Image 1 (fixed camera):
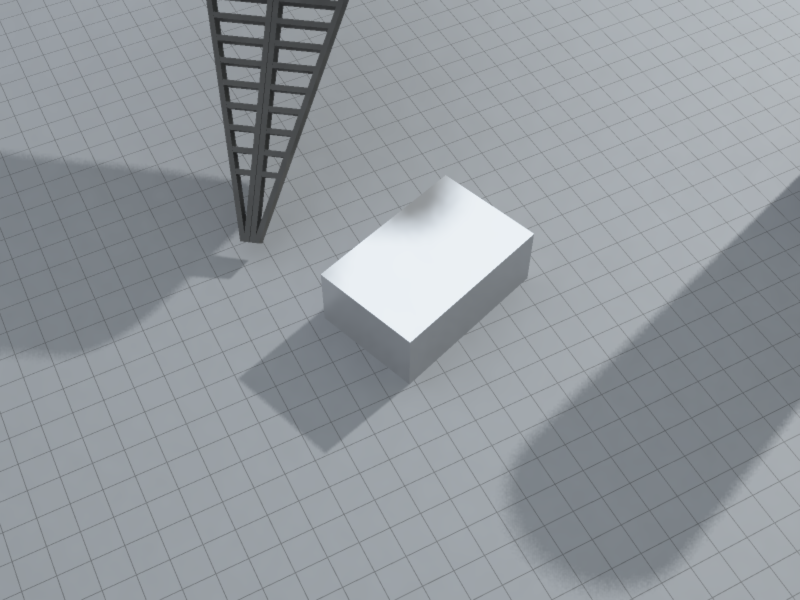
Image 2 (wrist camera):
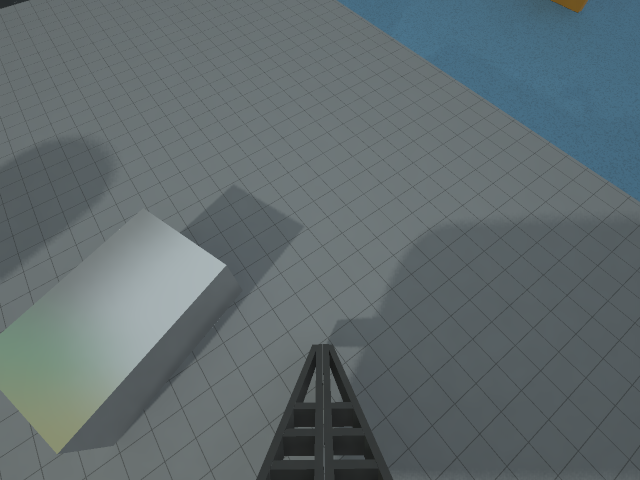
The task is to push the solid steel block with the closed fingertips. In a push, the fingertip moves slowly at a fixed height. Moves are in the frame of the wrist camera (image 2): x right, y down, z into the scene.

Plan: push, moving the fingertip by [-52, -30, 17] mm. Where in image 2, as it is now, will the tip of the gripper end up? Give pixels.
[194, 265]

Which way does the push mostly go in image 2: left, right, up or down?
left

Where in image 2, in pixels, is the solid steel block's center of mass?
[129, 319]

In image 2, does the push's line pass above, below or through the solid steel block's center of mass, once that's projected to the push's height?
Above it

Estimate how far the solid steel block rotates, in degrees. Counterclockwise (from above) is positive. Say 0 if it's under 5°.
26

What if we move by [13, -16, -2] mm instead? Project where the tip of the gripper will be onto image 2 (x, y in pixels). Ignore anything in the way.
[360, 308]

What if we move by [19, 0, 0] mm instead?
[375, 351]

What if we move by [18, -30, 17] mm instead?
[367, 263]
